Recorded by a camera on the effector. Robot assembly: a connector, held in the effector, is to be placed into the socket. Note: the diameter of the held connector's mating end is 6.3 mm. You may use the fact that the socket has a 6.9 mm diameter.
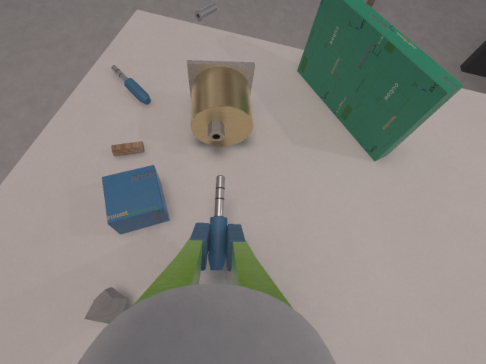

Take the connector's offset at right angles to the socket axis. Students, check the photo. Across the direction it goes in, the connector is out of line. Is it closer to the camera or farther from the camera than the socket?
Closer

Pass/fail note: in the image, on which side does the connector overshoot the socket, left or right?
Right

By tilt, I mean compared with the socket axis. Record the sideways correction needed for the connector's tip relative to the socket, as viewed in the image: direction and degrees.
Left, 4°

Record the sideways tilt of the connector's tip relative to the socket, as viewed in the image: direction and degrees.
Right, 4°

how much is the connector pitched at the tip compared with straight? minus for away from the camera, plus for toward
+9°

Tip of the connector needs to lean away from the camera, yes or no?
Yes

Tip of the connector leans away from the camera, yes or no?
No
